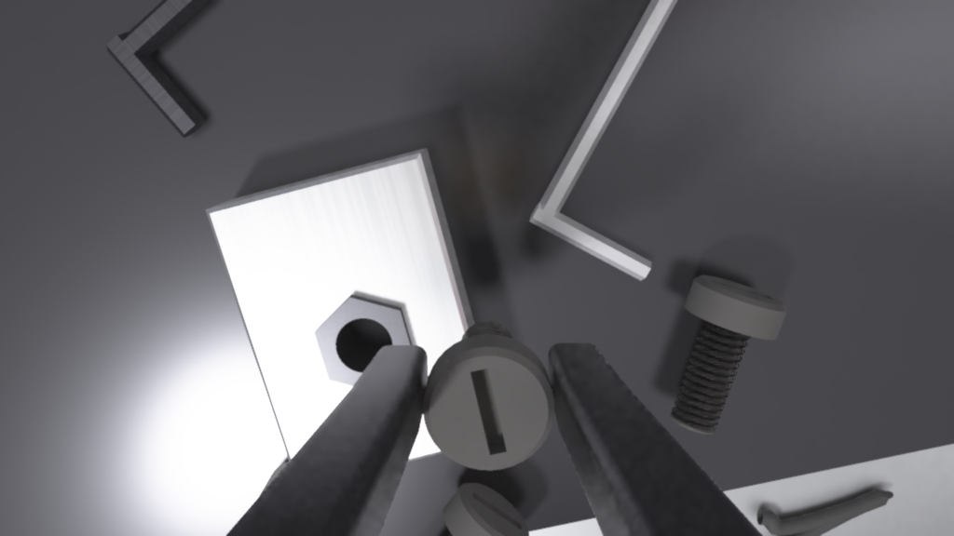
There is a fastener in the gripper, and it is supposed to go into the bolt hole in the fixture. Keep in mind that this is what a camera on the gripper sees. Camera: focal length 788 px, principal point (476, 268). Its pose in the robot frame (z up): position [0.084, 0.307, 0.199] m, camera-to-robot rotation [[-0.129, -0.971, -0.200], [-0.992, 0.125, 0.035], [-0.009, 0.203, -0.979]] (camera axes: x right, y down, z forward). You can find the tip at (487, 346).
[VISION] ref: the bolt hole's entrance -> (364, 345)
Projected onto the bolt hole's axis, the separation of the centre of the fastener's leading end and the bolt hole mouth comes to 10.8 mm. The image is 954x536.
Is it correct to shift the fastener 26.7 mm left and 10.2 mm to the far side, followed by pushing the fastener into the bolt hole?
Yes. It's already straight, so go ahead.
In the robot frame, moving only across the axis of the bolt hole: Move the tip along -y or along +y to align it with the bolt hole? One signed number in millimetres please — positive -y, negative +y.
-28.5
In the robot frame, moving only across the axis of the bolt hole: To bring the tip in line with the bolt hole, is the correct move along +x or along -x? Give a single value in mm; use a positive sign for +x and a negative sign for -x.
0.3
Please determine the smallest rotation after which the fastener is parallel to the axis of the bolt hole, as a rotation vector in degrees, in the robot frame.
[0, 1, 0]
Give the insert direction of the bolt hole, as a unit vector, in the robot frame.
[0.00, 0.00, -1.00]
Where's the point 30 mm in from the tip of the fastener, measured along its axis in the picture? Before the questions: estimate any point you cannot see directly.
(488, 398)
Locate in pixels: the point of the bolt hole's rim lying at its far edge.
(357, 372)
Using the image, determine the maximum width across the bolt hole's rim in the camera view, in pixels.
57 px
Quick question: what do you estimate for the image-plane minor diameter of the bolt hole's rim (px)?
54 px
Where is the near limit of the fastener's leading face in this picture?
(493, 321)
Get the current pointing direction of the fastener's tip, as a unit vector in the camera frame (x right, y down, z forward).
[0.01, -0.21, 0.98]
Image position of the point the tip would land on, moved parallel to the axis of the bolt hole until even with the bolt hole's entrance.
(486, 332)
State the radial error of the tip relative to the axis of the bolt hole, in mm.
28.5 mm
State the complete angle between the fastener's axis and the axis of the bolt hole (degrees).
1 degree
